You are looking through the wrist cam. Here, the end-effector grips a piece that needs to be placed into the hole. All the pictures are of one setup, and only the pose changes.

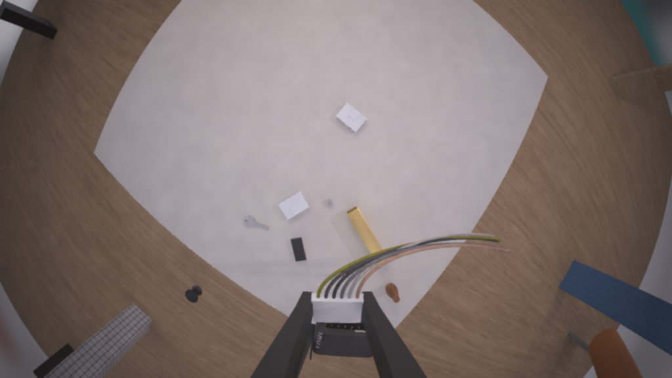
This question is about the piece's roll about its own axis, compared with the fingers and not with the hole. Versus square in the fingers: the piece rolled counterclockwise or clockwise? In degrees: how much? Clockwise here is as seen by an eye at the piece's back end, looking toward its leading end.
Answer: clockwise, 1 degree
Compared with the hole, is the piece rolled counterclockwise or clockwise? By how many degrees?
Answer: 0 degrees
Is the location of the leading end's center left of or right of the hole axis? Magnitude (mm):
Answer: left, 11.4 mm
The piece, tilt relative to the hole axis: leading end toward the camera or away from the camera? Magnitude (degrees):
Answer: away, 2 degrees
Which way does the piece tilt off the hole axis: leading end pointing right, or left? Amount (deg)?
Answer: right, 7 degrees
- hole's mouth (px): [349, 325]

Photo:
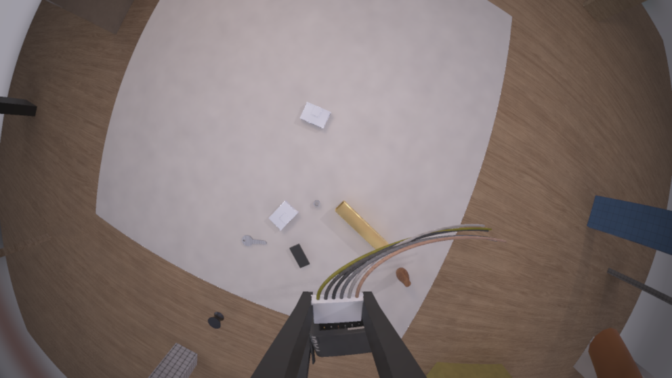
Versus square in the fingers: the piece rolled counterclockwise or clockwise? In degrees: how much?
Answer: counterclockwise, 4 degrees
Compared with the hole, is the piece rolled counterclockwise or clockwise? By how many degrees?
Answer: counterclockwise, 2 degrees
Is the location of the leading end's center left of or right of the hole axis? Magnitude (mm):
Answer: left, 2.6 mm
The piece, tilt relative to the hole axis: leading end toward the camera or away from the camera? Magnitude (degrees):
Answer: away, 2 degrees
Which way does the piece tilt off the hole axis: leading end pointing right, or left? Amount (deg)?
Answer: left, 6 degrees
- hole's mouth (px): [341, 324]

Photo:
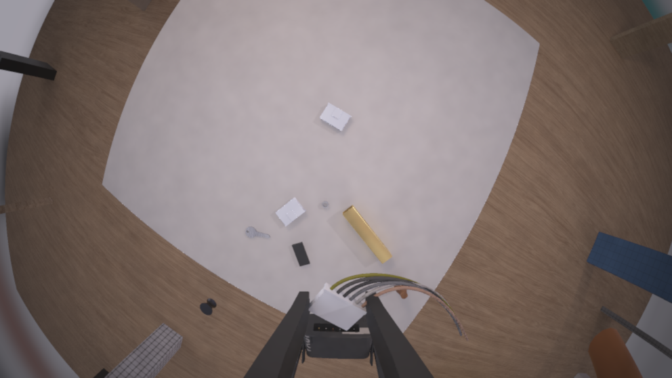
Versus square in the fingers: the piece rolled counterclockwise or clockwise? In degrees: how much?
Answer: clockwise, 5 degrees
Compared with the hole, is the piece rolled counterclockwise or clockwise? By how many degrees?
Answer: clockwise, 4 degrees
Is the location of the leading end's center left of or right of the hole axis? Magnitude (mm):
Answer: left, 7.1 mm
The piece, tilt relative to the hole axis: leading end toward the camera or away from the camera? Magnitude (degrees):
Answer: toward, 4 degrees
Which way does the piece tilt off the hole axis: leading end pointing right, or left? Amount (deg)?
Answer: left, 34 degrees
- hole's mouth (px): [336, 327]

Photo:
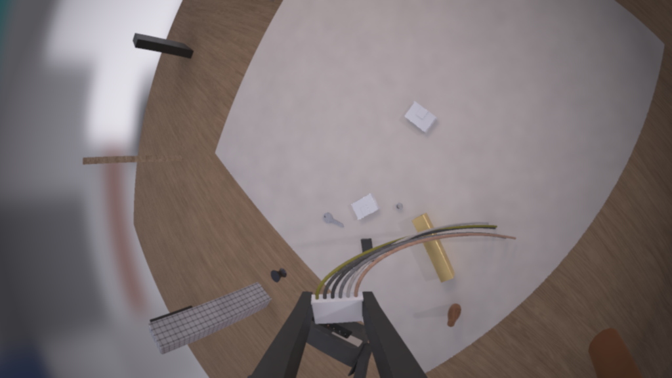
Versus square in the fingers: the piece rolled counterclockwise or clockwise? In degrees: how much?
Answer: counterclockwise, 2 degrees
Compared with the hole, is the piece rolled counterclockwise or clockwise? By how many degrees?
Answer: counterclockwise, 36 degrees
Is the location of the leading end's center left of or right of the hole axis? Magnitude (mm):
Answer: right, 6.8 mm
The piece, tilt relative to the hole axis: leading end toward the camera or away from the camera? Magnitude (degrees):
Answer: toward, 1 degree
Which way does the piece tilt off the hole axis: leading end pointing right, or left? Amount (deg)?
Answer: right, 2 degrees
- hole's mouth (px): [330, 325]

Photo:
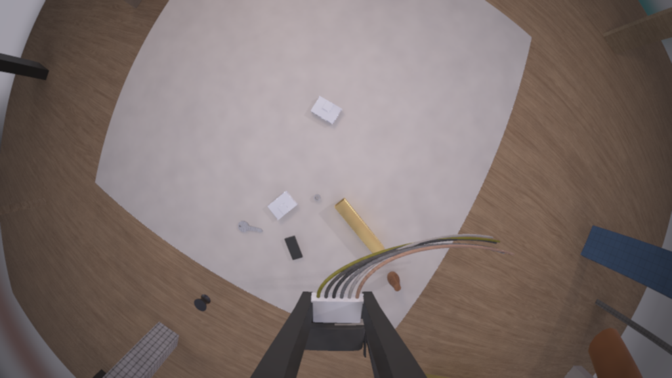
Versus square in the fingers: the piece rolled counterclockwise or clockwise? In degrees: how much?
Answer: 0 degrees
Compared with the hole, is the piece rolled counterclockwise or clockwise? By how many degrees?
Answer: counterclockwise, 1 degree
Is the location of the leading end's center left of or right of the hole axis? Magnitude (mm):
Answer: right, 6.6 mm
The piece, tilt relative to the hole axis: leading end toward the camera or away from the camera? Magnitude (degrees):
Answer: toward, 1 degree
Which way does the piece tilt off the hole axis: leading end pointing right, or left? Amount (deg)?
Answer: left, 2 degrees
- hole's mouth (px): [328, 319]

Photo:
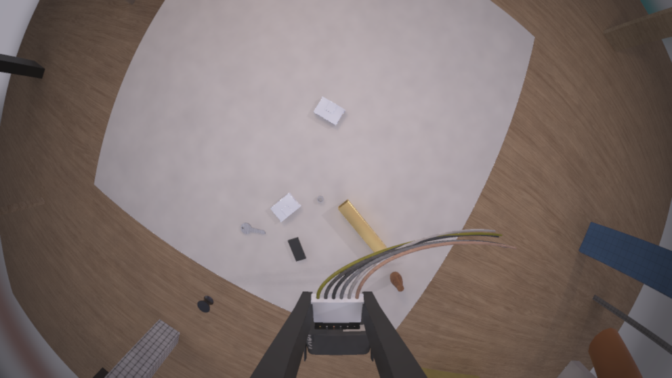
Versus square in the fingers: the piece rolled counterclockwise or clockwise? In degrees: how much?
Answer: 0 degrees
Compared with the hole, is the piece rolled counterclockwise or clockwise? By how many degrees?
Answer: 0 degrees
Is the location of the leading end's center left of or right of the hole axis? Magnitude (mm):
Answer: 0.0 mm
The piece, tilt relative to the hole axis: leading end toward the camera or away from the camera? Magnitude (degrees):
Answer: 0 degrees
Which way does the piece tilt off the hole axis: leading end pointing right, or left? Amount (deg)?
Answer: 0 degrees
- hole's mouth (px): [337, 325]
